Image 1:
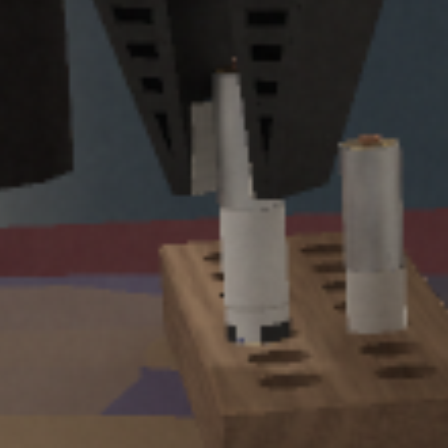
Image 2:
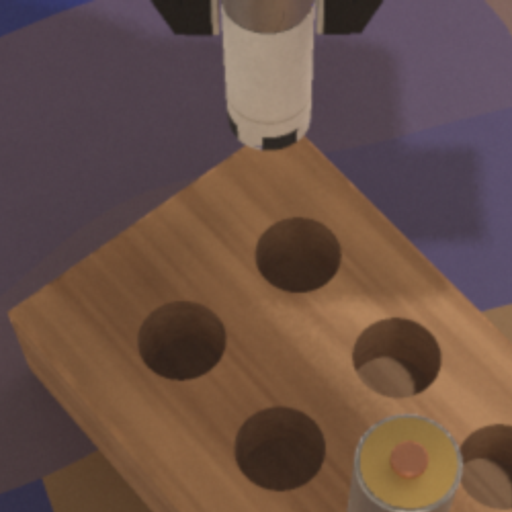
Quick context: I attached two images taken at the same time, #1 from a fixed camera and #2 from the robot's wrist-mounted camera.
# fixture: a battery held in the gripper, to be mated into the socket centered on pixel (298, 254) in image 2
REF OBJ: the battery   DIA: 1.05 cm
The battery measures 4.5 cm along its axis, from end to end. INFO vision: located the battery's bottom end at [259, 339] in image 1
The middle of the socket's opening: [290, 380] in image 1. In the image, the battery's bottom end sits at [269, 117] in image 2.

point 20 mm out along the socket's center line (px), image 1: [284, 262]
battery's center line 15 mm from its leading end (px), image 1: [253, 248]
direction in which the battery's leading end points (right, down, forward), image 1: [0.07, 0.94, 0.32]
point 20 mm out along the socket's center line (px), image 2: [300, 166]
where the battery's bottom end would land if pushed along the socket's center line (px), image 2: [269, 164]
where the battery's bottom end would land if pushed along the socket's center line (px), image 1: [262, 400]
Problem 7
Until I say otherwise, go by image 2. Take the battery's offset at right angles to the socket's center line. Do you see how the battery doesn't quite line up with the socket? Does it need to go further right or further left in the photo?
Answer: It needs to go further right.
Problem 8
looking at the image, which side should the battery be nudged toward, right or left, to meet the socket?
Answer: right
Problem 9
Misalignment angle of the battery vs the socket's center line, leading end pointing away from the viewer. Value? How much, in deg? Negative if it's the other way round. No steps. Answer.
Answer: -0.5
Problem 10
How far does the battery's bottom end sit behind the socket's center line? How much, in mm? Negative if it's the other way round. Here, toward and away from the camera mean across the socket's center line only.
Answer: 14
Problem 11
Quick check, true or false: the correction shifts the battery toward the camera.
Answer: True
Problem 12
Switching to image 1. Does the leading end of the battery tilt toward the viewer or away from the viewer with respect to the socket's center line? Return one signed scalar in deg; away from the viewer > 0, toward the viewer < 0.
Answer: 0.4
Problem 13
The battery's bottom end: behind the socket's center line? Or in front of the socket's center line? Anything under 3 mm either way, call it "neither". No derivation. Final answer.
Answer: in front
